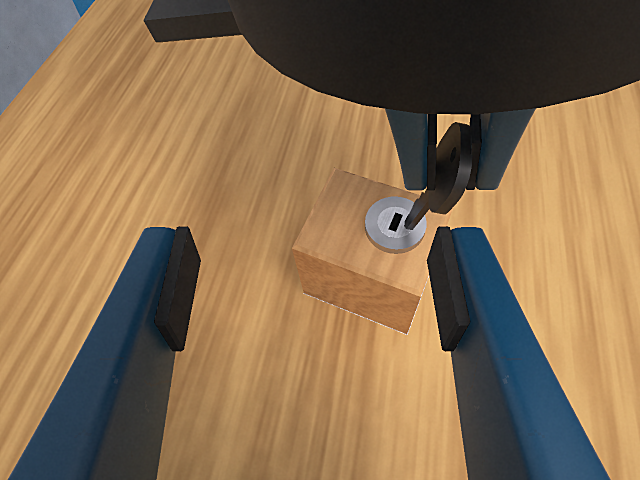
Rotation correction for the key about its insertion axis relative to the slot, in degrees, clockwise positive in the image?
+17
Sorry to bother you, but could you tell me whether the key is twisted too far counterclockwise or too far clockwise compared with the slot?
Counterclockwise
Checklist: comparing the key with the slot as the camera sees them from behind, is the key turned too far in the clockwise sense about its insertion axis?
No
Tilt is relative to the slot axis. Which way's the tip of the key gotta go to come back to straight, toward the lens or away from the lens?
Toward
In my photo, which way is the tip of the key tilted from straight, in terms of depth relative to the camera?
Away from the camera
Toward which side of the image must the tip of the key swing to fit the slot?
Right
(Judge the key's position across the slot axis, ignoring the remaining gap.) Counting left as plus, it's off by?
-4.1 mm
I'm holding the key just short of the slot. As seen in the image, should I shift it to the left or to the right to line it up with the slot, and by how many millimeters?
To the left, 4.1 mm
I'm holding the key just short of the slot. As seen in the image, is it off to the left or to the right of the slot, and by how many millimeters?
To the right, 4.1 mm
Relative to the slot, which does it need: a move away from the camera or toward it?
away
